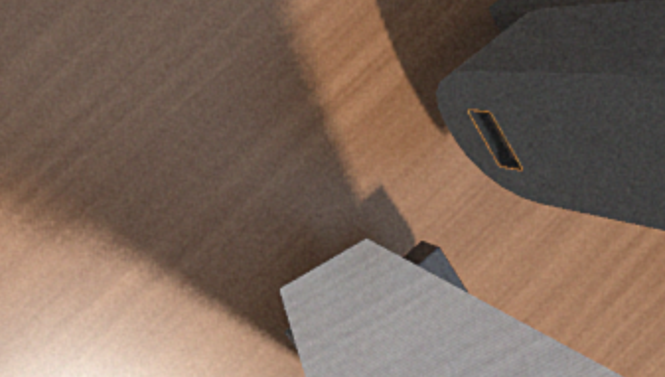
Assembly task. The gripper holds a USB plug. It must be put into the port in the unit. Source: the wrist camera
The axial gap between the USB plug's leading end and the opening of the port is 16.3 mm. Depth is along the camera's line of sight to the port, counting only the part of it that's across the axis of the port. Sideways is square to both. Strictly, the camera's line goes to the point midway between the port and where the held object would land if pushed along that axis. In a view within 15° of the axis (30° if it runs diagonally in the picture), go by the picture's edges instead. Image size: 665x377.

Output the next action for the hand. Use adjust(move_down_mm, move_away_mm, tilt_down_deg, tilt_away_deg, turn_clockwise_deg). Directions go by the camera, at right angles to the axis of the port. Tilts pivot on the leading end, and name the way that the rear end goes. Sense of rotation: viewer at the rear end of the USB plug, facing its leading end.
adjust(-10.9, -15.4, -3, -1, -4)
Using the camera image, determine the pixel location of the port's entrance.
(495, 139)
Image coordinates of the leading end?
(445, 266)
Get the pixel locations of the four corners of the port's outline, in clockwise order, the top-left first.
(468, 110), (489, 112), (522, 169), (500, 165)
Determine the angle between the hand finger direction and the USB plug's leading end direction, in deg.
74
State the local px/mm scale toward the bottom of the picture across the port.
6.3
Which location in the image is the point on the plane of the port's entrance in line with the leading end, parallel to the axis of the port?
(511, 212)
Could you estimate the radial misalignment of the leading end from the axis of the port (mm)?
18.9
